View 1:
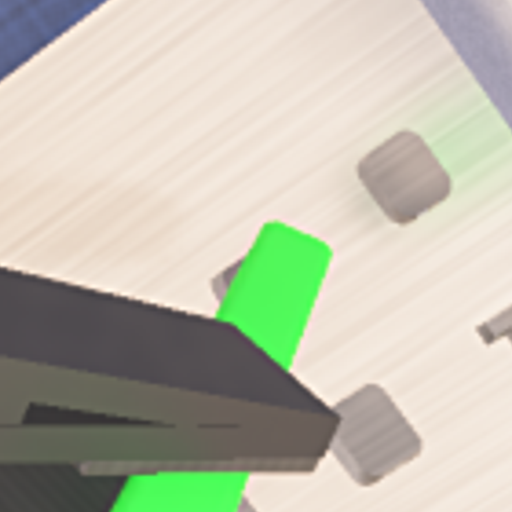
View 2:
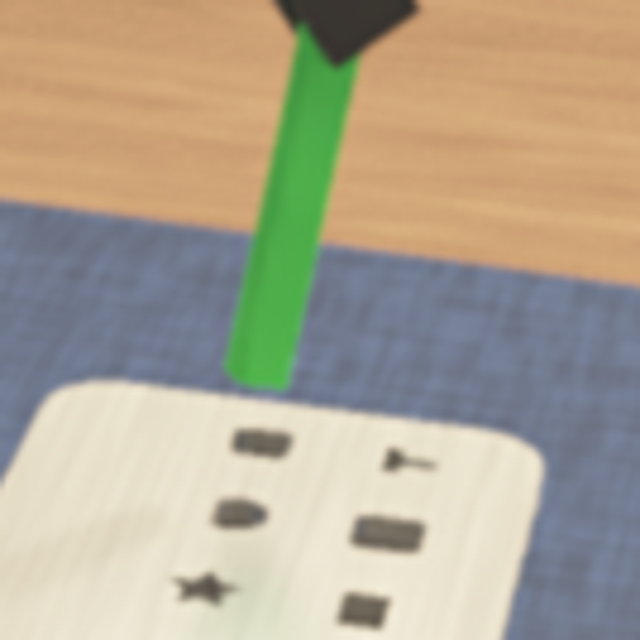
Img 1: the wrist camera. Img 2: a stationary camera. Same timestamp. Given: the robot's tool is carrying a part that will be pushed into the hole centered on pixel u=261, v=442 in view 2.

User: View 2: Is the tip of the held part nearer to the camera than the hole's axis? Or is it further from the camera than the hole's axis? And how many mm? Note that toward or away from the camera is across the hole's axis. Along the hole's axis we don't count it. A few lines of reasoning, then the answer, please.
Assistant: View 2: tip at [255, 377], hole at [261, 442]
View 1: tip at [287, 263], hole at [404, 177]
Let g be the gap along the axis, d the offset away from view 2's camera, and s the offset to the right in view 2
s ≈ -1.4 mm
In view 2 it looks 8.9 mm out along the axis: 0.89 g + 0.45 d = 8.9
In view 1 it looks 14.9 mm out along the axis: 0.37 g - 0.93 d - 0.07 s = 14.9
Solving: g = 15.0 mm, d = -9.9 mm
Answer: 9.9 mm nearer
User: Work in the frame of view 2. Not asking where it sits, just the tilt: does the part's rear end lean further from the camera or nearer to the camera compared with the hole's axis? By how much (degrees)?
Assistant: 9 degrees further
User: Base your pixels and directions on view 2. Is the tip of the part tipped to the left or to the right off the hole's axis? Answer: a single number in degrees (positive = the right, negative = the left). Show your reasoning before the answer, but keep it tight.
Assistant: Tip at [255, 377]
30 mm back along its center line: [301, 170]
If it were straight, that would be at [267, 177]
The difference has a component of 33.2 px to the right
At about 7.35 px/mm, that's 33.2 / 7.35 = 4.5 mm
Its rear end leans asin(4.5 / 30) = 9° that way, so its tip points to the left
Answer: -9
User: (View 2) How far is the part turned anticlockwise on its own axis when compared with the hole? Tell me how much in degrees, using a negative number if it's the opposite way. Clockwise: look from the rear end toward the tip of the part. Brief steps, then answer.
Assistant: Across its tip, its midline runs from [230, 375] to [281, 380]
Matched to the hole, that would run from [229, 370] to [282, 384]
So it's rolled about 28° anticlockwise
Answer: 28
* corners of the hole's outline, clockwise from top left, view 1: [349, 165], [411, 122], [459, 190], [397, 231]
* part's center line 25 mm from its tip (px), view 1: [252, 341]
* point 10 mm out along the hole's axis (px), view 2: [265, 379]
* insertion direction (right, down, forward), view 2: [-0.07, 0.87, 0.49]
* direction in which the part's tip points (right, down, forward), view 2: [-0.22, 0.91, 0.34]
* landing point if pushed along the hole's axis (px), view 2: [249, 474]
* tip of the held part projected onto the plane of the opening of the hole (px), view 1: [334, 226]
